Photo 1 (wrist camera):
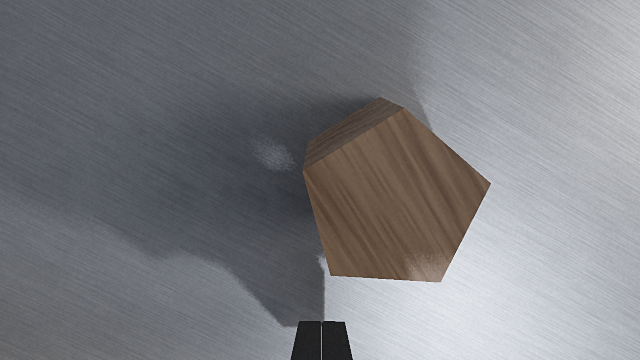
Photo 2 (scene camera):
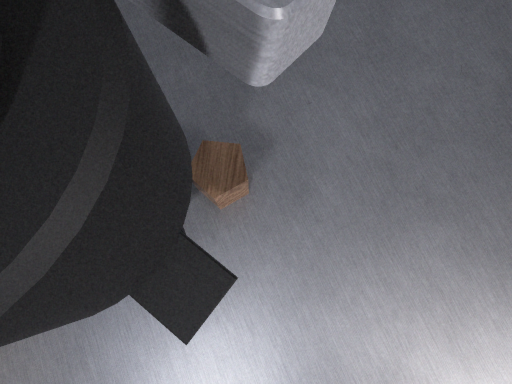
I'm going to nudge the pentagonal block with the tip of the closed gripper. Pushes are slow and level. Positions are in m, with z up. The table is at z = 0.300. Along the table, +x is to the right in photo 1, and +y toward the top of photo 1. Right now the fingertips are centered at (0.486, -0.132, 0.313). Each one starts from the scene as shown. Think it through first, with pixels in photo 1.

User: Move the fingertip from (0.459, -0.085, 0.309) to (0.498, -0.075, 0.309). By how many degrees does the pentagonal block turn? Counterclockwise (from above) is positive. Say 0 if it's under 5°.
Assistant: Center of mass: (381, 183)
Path: (213, 171) to (371, 132)
Looking along the push, its line passes 0.011 m left of the center of mass.
Pushing on the left turns it clockwise.
Answer: -31

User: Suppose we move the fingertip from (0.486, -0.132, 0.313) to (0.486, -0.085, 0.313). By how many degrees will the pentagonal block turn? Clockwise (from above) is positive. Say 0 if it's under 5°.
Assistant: Center of mass: (381, 183)
Path: (321, 351) to (322, 175)
Looking along the push, its line passes 0.013 m left of the center of mass.
Pushing on the left turns it clockwise.
Answer: 35
